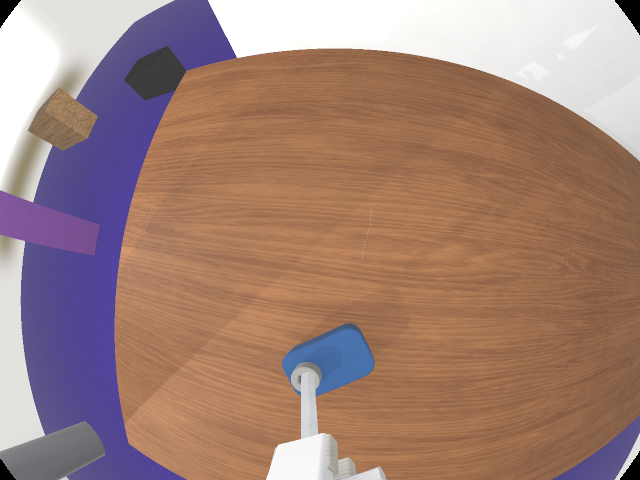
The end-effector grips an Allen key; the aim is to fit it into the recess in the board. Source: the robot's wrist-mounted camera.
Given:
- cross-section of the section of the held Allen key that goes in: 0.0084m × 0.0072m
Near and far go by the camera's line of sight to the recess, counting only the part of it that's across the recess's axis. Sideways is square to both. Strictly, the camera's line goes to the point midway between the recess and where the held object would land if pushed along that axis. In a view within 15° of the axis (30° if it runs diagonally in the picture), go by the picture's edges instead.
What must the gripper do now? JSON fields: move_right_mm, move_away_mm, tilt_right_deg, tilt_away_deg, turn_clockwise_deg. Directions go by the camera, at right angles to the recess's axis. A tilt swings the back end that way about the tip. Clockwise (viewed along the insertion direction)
{"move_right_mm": -0.4, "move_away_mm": 11.3, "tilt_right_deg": -16, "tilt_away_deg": -13, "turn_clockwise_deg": 0}
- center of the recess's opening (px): x=305, y=380
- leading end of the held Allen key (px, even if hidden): x=307, y=376
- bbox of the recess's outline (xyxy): [298, 374, 311, 386]
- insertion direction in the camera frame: [0.12, 0.17, 0.98]
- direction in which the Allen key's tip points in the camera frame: [-0.05, -0.14, 0.99]
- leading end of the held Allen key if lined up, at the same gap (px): x=299, y=391
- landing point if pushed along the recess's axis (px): x=312, y=366
